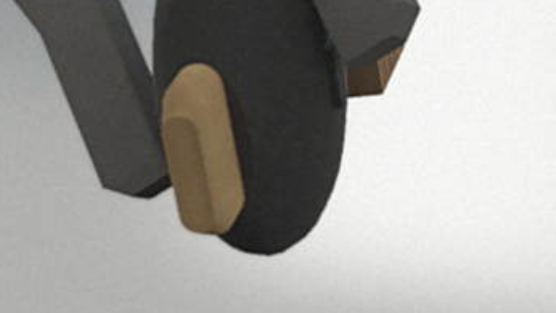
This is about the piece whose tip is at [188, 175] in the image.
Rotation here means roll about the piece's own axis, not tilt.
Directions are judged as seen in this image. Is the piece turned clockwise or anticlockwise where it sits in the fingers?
Clockwise

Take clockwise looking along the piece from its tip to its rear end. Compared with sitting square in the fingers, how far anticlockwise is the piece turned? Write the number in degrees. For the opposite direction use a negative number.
-26.1

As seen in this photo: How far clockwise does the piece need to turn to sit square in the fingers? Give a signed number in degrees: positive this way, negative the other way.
-26.1
